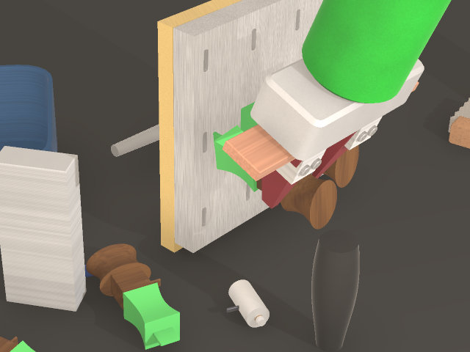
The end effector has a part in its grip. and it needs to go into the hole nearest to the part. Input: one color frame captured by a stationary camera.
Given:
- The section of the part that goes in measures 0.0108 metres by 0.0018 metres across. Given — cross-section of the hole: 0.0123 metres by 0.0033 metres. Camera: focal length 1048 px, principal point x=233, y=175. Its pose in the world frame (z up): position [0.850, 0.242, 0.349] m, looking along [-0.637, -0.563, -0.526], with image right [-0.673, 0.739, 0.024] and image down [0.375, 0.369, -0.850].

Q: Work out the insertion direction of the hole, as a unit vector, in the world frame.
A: [0.00, -1.00, 0.00]
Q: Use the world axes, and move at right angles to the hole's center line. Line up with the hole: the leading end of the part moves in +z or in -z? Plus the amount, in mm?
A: -z, 4.4 mm
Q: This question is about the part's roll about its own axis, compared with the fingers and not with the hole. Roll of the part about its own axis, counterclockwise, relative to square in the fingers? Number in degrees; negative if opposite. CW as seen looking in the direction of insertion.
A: 11
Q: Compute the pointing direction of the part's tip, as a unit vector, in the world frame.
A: [-0.04, -1.00, 0.06]
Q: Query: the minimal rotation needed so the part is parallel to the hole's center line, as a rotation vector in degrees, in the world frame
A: [4, 0, 3]
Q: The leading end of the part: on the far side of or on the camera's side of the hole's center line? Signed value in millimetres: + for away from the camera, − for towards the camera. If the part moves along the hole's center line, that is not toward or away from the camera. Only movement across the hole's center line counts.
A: -2.6
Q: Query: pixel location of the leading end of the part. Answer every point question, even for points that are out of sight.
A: x=214, y=139
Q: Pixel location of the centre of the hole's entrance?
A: x=204, y=142
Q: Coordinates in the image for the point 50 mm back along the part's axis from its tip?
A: x=284, y=181
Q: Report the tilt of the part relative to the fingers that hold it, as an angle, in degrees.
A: 72°
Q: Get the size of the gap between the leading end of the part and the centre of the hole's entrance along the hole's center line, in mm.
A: 7.0 mm
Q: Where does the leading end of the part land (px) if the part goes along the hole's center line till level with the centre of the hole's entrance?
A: x=205, y=135
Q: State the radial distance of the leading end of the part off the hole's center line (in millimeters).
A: 4.4 mm
